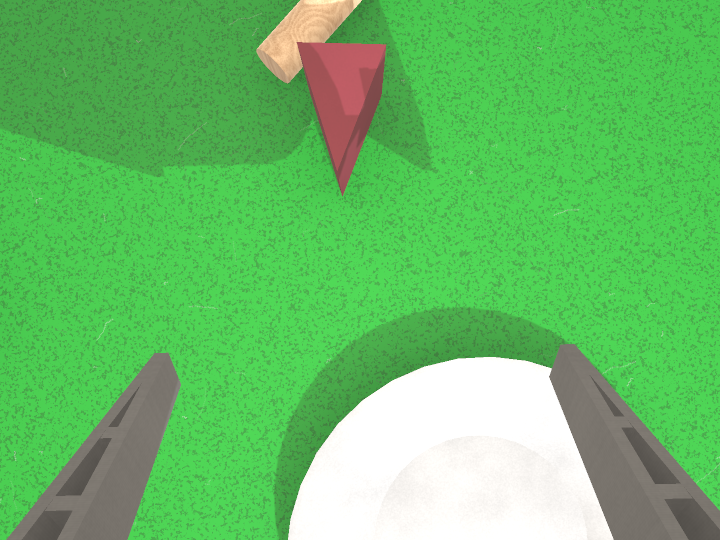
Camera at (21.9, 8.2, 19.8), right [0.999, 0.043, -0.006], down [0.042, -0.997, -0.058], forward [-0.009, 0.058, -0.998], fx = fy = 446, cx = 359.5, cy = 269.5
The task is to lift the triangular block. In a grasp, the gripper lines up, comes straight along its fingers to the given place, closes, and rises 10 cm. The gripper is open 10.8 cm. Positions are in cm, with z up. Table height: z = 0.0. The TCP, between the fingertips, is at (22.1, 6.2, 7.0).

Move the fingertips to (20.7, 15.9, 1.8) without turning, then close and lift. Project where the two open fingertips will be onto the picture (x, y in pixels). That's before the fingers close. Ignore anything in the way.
(211, 110) and (472, 104)

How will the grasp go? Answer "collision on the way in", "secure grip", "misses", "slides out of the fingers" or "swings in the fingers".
secure grip

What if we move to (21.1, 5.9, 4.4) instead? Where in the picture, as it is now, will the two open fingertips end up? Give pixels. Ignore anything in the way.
(178, 363) and (494, 357)

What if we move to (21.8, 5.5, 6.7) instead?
(168, 392) and (540, 385)
